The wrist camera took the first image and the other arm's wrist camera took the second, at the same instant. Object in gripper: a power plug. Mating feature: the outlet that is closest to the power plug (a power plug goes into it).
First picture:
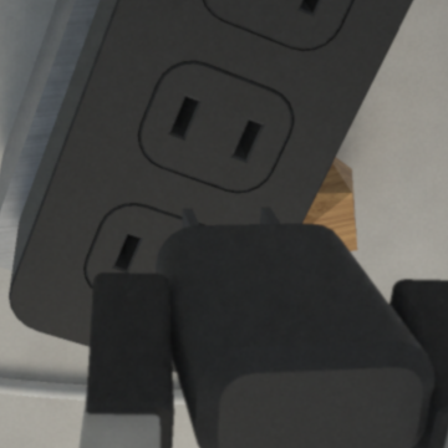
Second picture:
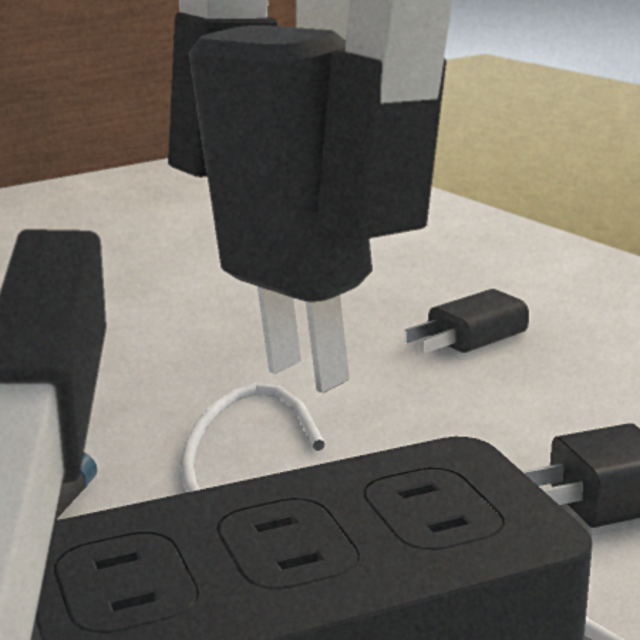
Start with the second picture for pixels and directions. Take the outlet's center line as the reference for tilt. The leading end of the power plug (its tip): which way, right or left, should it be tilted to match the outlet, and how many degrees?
Left, 6.0°
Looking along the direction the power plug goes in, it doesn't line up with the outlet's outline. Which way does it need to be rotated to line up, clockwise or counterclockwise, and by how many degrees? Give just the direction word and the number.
clockwise 19.6
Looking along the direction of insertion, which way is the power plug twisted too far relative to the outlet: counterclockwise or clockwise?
counterclockwise
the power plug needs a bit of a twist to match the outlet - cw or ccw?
cw
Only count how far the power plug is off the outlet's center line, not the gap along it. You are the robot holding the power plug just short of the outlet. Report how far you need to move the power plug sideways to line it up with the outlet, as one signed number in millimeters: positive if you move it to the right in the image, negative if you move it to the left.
-4.3 mm
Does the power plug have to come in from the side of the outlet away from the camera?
Yes
